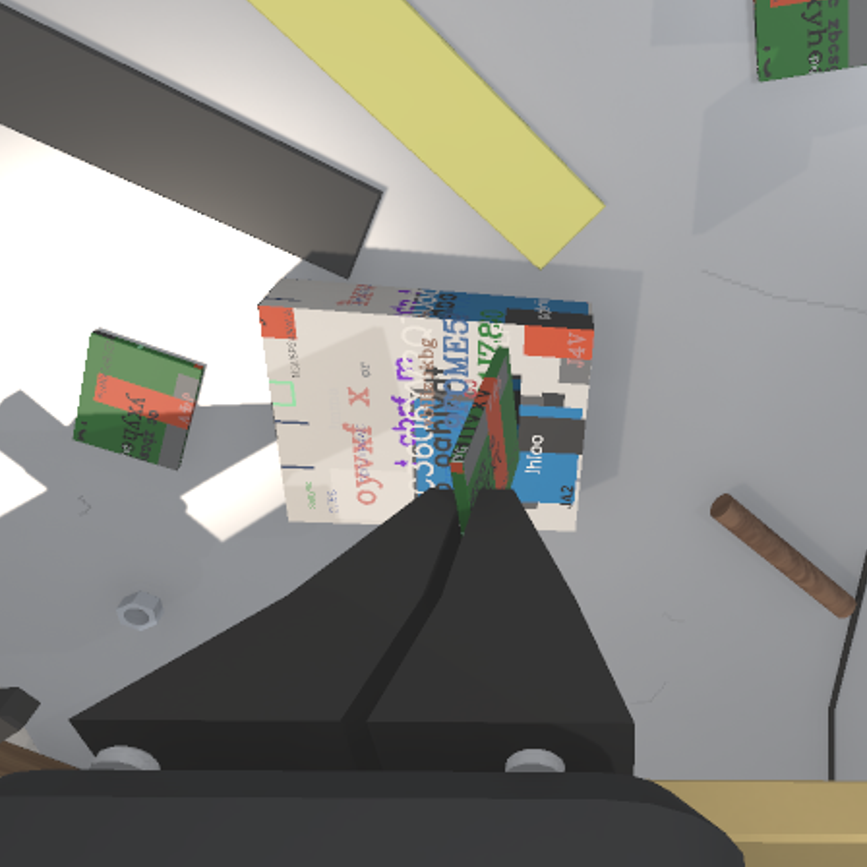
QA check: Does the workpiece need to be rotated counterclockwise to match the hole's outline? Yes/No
No

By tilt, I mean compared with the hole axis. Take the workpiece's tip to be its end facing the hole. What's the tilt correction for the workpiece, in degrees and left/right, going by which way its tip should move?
8° left

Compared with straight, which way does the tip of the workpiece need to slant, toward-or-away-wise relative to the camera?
Away from the camera

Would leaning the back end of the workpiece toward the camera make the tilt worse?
No

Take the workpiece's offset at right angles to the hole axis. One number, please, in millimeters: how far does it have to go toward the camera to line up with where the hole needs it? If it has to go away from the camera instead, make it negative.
-25.5 mm

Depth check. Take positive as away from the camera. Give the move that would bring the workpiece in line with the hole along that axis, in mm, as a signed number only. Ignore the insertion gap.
+25.5
